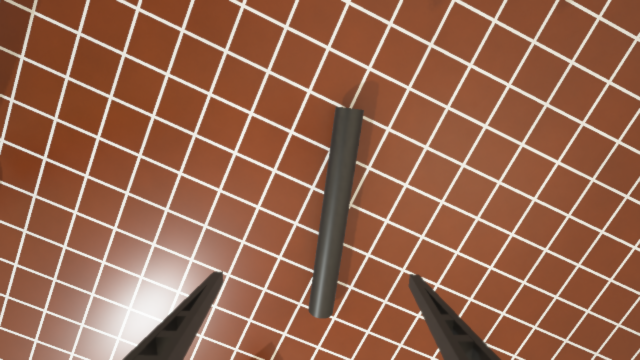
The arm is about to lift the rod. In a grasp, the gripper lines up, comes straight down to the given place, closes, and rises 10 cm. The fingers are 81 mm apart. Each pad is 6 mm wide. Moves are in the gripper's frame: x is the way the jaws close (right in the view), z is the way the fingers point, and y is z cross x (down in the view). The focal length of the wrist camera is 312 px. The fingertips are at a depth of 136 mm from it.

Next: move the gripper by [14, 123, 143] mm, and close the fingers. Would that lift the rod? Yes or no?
No
